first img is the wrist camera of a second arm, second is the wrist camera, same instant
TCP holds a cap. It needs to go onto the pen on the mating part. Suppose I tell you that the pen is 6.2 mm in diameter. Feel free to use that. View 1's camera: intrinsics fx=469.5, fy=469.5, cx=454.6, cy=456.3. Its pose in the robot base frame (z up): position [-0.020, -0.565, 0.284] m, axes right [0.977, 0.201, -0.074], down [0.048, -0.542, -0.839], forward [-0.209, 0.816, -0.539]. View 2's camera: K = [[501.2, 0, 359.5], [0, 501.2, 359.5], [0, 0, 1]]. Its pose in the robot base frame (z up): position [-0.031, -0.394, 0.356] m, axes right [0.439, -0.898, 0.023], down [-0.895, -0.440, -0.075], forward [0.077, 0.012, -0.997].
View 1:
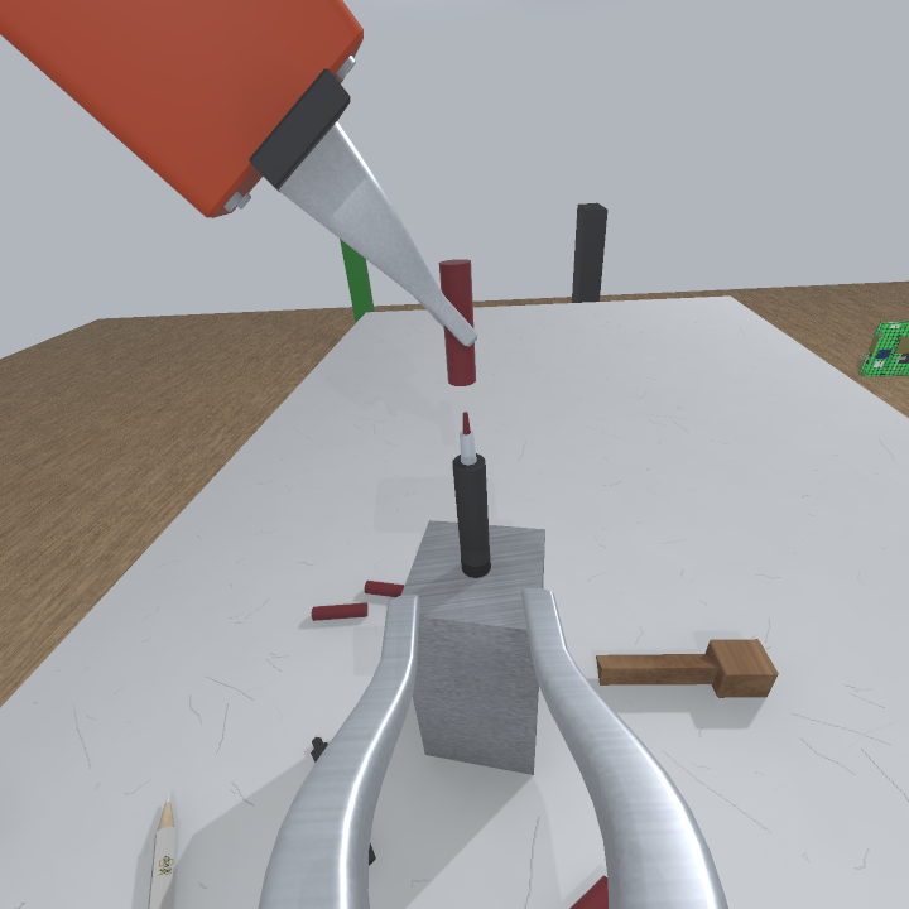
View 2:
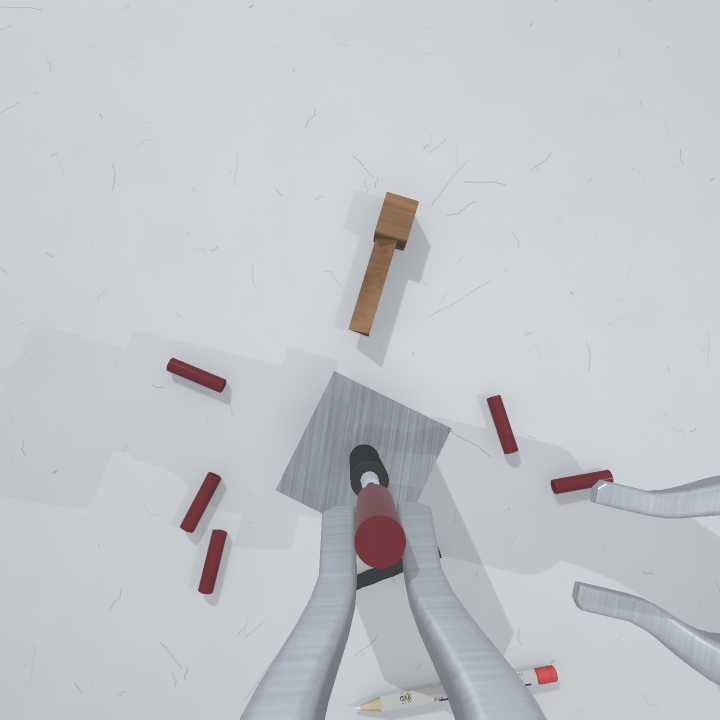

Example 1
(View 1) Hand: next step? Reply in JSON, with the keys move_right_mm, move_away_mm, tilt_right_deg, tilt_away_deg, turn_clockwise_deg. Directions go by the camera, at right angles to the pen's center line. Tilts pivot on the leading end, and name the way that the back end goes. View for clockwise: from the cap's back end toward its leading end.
{"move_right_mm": 0.4, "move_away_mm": 0.1, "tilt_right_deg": -1, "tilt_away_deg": -2, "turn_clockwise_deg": 0}
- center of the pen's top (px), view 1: x=465, y=413
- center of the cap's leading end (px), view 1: x=462, y=381
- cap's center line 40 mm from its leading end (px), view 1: x=454, y=262
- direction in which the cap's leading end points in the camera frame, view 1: [0.06, 0.86, 0.51]
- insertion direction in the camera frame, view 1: [0.07, 0.84, 0.54]
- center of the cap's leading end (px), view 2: x=374, y=502
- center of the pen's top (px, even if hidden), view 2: x=372, y=492
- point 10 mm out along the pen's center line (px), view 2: x=374, y=499
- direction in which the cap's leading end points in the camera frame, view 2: [0.00, 0.09, 1.00]
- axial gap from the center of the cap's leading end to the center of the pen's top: 12.8 mm
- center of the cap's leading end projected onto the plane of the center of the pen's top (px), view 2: x=372, y=493
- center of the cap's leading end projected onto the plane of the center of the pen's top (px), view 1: x=464, y=413
